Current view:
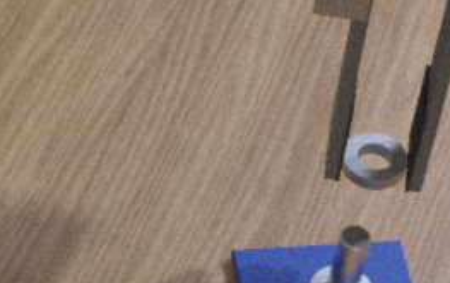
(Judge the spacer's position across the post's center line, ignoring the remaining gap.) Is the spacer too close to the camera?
No.
